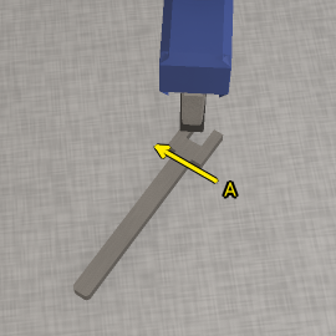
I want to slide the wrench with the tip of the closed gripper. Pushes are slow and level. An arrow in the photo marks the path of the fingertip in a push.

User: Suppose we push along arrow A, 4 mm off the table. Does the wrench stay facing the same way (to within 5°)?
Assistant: No.
